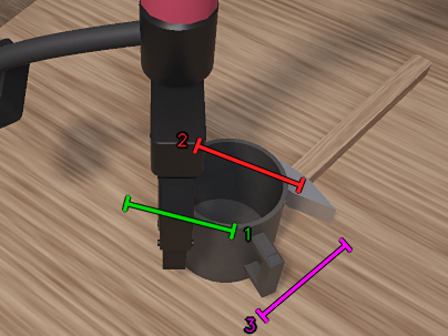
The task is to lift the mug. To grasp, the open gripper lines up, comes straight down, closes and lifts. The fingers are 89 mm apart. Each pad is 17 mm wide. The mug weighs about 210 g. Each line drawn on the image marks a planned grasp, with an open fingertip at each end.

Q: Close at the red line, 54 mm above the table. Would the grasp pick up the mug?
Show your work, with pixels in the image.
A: Open fingertips: (197, 145) and (300, 185)
Way in: clear.
The fingers overlap it by 26 mm from their tips.
They only catch its edge, so the first finger pushes it aside.
Answer: No.
